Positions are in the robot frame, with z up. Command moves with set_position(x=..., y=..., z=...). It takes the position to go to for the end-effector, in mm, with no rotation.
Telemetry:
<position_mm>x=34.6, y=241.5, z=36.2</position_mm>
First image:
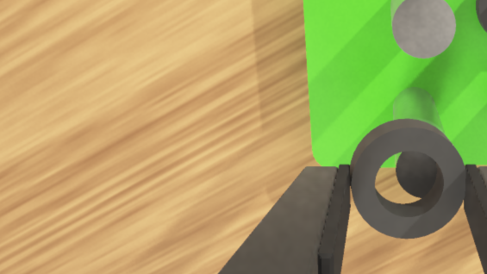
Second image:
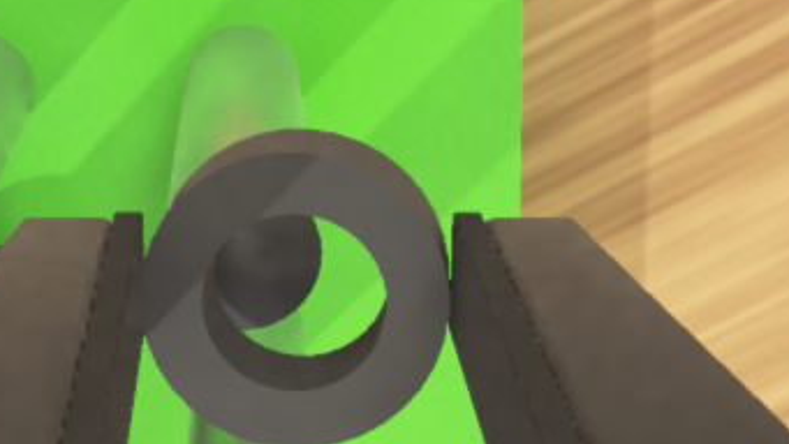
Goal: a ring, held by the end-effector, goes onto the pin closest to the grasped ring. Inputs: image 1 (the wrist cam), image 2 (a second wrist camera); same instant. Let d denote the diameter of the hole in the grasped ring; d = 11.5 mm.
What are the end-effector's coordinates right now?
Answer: x=34.6, y=241.5, z=36.2
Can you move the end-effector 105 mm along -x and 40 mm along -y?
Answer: set_position(x=-70.4, y=201.5, z=36.2)
